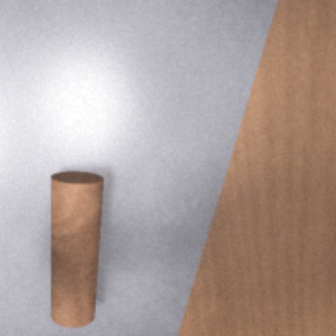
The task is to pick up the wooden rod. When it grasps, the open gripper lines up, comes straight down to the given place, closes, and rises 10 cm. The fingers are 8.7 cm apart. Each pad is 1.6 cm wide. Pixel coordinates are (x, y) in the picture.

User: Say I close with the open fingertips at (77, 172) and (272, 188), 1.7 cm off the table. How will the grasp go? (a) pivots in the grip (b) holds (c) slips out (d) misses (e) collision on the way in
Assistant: e
